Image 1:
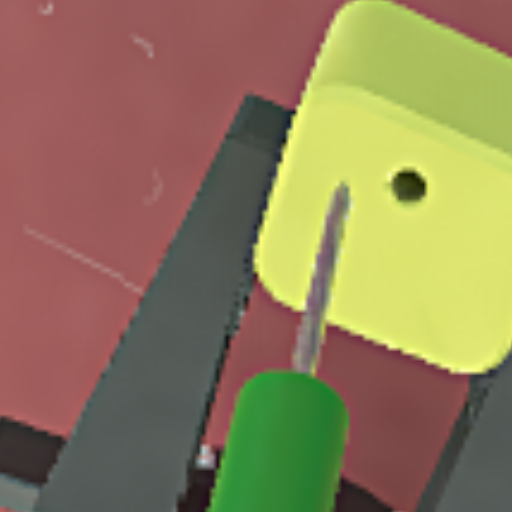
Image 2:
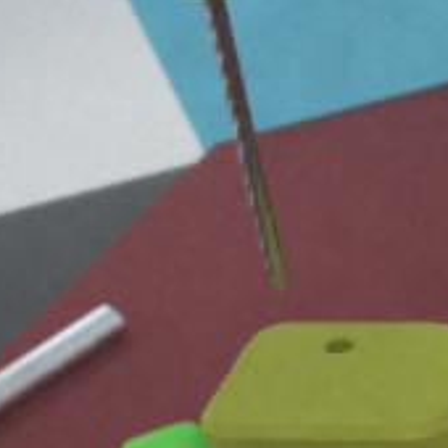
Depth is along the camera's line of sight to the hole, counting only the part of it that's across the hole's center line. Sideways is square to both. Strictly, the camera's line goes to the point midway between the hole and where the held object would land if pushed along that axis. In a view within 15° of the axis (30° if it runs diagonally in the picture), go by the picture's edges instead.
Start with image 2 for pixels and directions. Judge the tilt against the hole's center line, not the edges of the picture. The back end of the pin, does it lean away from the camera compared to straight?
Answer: No
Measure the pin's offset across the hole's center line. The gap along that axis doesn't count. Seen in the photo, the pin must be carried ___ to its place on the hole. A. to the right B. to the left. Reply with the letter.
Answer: A
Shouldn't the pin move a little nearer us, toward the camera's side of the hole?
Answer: Yes
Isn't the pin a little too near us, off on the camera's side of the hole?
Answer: No
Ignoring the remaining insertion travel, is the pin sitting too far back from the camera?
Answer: Yes.
